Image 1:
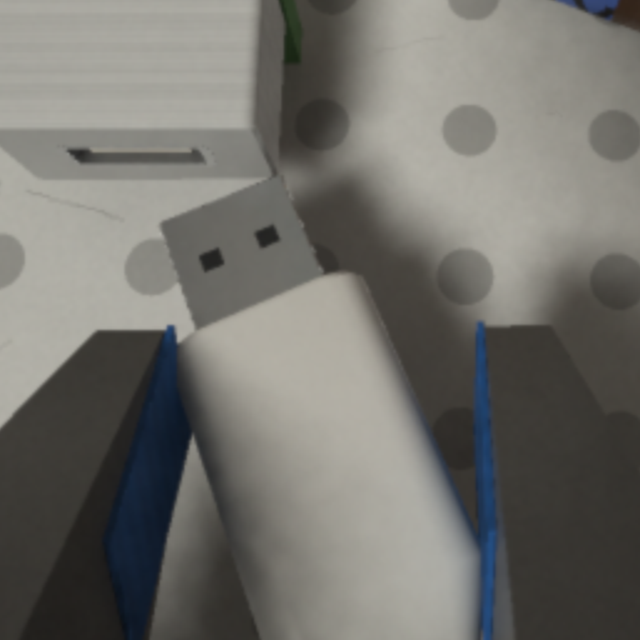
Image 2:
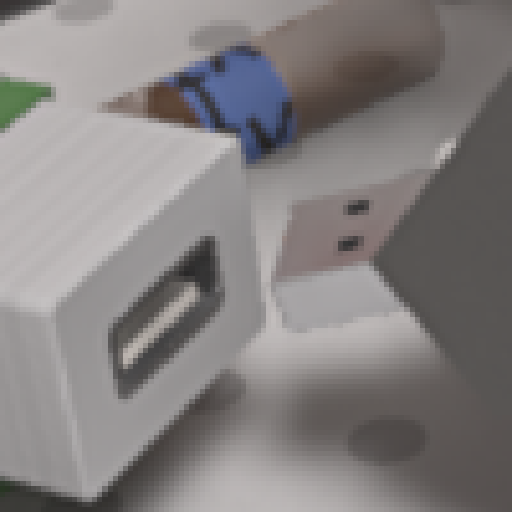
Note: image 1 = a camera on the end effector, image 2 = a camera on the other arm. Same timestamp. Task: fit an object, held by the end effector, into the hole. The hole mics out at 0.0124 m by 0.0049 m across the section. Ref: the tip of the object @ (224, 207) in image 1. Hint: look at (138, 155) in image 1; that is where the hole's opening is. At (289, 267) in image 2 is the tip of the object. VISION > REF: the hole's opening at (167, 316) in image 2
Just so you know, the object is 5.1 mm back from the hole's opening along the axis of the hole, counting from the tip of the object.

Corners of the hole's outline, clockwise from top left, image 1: (64, 148), (198, 148), (207, 163), (79, 163)
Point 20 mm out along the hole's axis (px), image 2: (409, 372)
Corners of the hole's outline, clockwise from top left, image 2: (113, 333), (208, 244), (217, 300), (124, 390)
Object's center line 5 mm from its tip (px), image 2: (353, 253)
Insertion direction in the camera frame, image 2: [-0.88, -0.20, 0.44]
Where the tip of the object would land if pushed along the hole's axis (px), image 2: (230, 254)
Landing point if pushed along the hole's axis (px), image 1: (228, 155)

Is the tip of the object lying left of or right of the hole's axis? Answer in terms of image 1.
Right

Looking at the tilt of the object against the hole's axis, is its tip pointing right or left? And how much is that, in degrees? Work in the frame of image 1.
Left, 21°

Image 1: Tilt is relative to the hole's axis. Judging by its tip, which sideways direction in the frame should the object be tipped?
Right

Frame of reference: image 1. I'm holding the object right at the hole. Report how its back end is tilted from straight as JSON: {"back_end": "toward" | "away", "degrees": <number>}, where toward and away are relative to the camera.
{"back_end": "toward", "degrees": 17}
